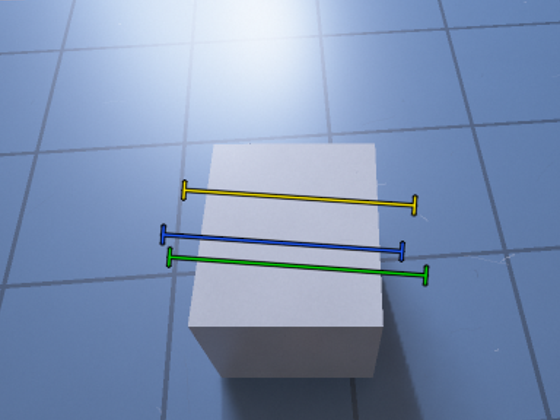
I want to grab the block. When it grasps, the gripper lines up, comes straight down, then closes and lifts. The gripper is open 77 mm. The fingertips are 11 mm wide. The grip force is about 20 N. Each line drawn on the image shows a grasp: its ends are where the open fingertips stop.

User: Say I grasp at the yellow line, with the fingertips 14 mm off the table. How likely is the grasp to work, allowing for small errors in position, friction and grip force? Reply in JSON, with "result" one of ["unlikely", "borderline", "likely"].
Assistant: {"result": "likely"}
